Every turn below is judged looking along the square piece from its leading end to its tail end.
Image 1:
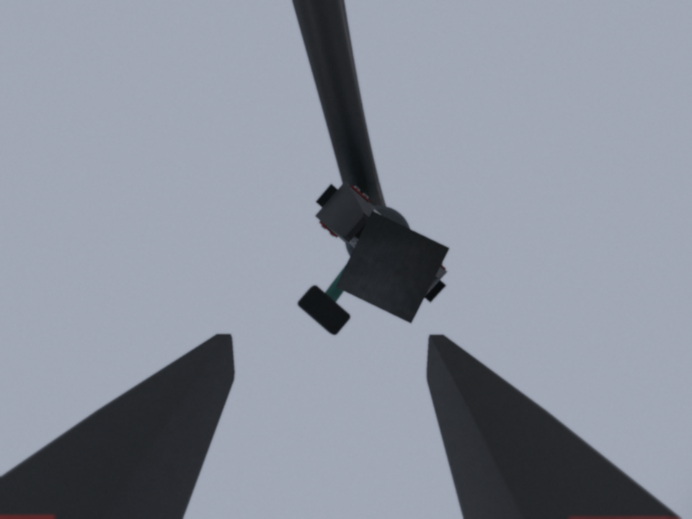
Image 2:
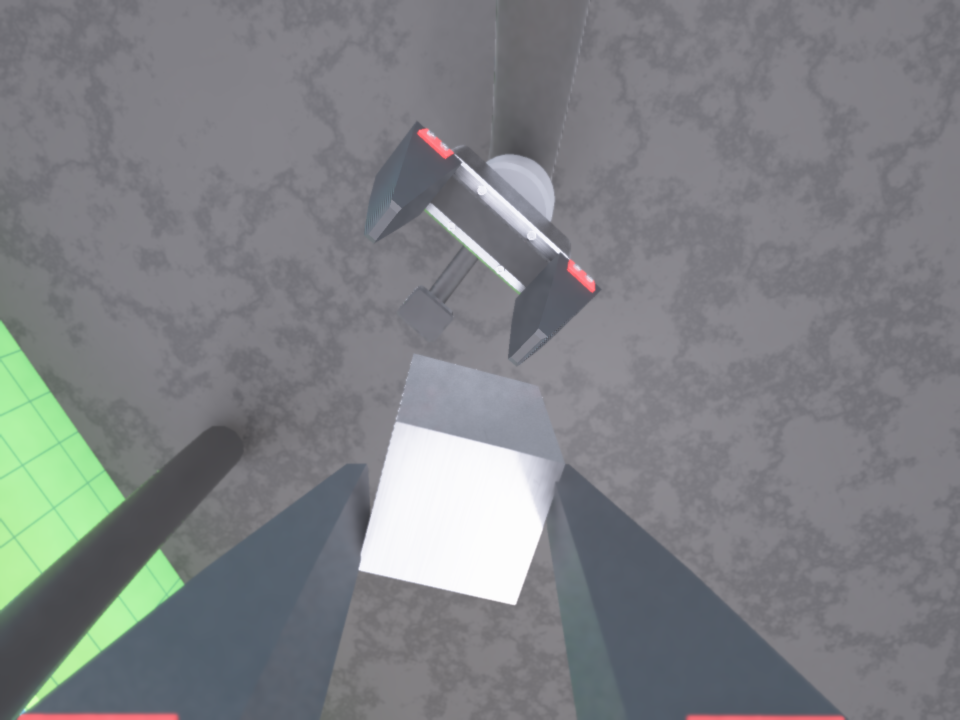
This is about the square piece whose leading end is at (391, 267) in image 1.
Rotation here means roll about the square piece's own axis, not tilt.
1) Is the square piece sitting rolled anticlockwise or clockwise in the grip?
Anticlockwise
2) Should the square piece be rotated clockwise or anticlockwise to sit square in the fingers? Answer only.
Clockwise
